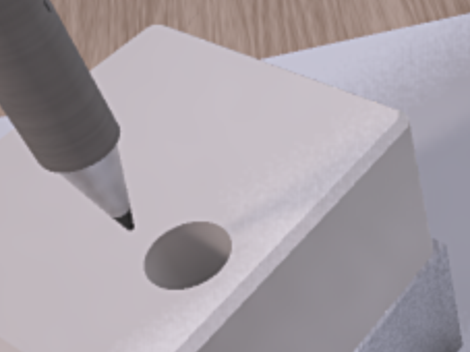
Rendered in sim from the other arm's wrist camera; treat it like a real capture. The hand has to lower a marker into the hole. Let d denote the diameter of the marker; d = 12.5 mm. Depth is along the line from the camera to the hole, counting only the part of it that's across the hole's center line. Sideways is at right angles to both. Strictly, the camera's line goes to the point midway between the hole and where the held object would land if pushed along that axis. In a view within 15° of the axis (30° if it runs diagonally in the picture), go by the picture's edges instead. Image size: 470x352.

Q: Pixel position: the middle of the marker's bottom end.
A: [130, 228]
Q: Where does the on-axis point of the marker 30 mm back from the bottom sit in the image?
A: [45, 87]
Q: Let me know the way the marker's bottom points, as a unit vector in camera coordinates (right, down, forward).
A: [0.12, 0.64, 0.76]
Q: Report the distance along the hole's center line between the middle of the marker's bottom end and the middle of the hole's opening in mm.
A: 10.1 mm
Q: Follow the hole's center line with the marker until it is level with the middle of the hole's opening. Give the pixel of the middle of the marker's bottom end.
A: [153, 266]
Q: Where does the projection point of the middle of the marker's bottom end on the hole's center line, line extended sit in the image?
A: [167, 215]
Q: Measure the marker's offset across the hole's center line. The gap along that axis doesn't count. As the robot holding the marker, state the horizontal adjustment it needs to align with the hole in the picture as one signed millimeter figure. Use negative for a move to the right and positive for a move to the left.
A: -6.1 mm
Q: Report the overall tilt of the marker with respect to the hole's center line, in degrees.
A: 0.9°
